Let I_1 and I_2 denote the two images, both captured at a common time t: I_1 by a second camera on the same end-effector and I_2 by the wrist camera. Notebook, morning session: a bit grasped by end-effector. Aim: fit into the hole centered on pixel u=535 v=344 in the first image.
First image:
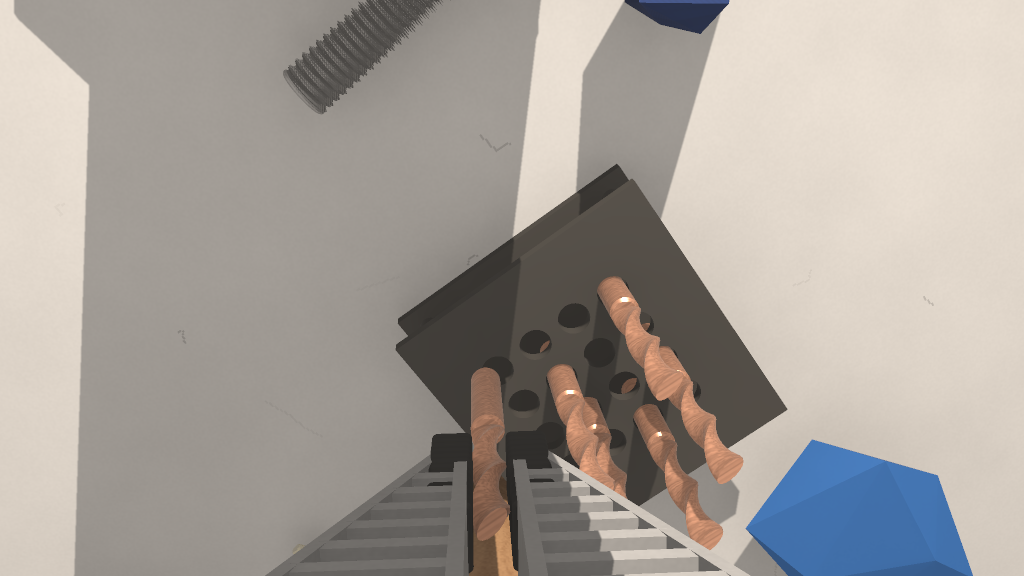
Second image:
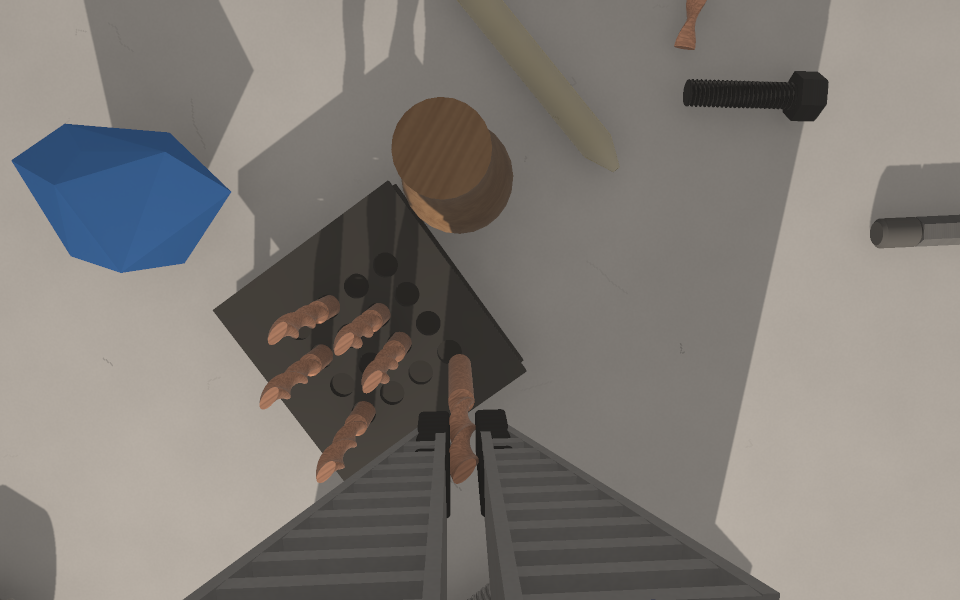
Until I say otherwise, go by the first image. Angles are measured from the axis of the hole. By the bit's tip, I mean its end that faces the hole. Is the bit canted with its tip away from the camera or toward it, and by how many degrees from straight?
Tip away from the camera, 7°
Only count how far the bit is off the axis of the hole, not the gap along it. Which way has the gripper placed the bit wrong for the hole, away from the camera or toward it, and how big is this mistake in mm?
Away from the camera, 1.7 mm.
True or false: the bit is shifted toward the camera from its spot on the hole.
False
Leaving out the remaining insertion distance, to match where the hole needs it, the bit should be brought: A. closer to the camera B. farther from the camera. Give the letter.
A
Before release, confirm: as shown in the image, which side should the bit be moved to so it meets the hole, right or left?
Right
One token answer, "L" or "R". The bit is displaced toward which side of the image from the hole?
L
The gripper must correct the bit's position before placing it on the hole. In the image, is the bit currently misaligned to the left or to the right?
To the left
